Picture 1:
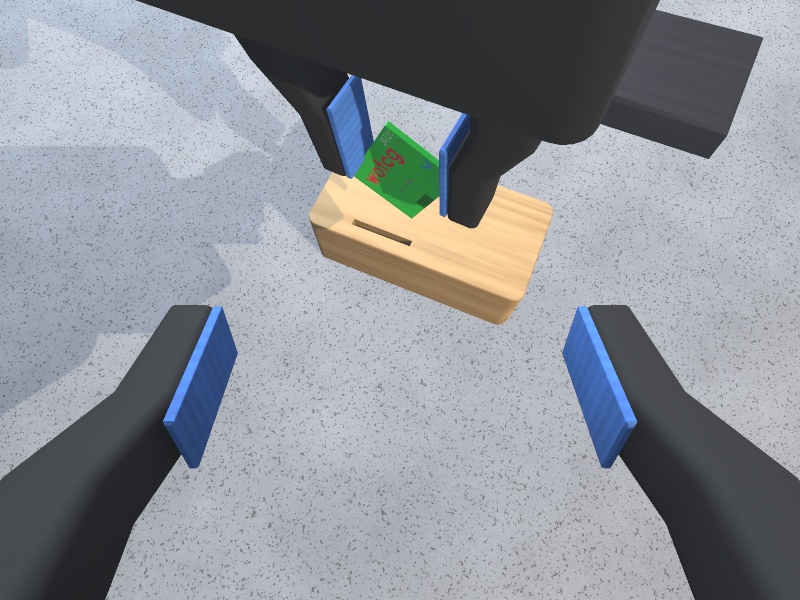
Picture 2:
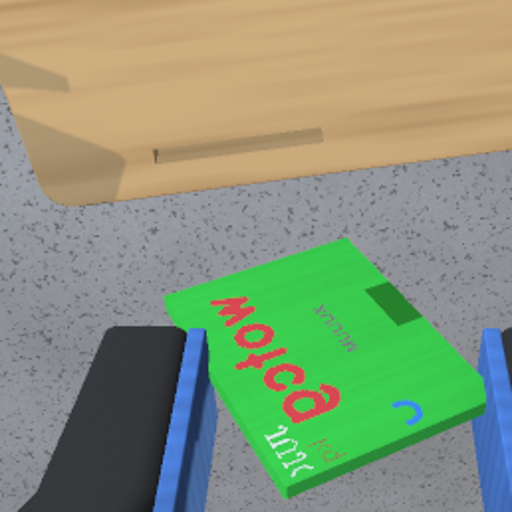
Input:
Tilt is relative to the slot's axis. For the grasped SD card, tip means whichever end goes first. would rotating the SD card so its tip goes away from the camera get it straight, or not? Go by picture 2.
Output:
no
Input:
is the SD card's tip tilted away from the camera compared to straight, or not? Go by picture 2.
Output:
yes
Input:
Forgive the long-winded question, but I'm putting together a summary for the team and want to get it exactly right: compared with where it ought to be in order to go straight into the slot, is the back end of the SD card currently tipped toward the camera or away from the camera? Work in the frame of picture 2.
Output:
Toward
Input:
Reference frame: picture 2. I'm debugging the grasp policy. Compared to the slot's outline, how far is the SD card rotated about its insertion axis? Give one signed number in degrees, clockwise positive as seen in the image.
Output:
5°
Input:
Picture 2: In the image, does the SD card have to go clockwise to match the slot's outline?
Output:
No.
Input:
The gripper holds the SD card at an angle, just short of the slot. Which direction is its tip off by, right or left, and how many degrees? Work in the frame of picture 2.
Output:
Left, 23 degrees
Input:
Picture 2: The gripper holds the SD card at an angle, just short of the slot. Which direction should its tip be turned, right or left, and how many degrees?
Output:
Right, 23 degrees
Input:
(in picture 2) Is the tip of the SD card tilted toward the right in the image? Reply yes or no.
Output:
no
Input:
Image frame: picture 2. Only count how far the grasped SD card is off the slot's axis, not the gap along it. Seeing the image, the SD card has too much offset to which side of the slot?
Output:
The right
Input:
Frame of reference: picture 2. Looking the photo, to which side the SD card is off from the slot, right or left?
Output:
Right
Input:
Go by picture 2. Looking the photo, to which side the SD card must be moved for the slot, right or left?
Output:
Left
